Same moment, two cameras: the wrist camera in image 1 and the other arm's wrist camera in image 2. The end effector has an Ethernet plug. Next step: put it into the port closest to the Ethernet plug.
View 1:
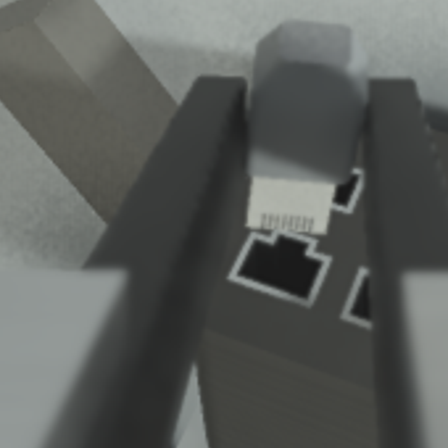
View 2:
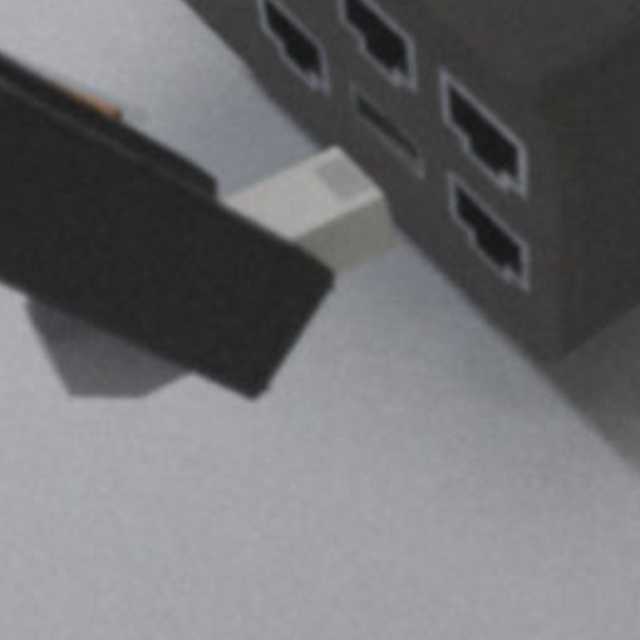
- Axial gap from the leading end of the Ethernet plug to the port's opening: 14.2 mm
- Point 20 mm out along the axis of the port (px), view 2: (332, 232)
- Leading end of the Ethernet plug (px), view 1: (286, 211)
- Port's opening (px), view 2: (483, 133)
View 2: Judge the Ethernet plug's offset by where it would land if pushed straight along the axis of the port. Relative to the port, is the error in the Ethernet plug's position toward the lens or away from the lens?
Away from the lens
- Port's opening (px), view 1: (280, 268)
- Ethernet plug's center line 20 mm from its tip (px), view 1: (302, 125)
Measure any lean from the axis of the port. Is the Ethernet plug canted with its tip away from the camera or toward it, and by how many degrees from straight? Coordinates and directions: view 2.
Tip toward the camera, 5°
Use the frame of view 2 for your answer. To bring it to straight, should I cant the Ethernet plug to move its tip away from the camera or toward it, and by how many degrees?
Tip away from the camera, 5°
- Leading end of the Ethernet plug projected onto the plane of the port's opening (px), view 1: (289, 270)
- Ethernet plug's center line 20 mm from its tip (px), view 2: (195, 278)
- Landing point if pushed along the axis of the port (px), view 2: (474, 125)
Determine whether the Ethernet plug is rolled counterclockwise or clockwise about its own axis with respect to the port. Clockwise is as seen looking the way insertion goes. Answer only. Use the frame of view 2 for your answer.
Counterclockwise
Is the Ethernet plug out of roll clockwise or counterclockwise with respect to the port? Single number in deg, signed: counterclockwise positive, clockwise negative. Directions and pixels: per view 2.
20
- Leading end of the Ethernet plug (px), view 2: (368, 194)
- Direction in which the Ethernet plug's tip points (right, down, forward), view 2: [0.86, -0.43, 0.29]
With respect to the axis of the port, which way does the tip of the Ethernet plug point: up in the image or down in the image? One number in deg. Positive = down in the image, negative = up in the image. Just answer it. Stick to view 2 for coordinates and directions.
7
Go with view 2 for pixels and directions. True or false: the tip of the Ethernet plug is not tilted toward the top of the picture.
True
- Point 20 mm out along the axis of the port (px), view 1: (275, 184)
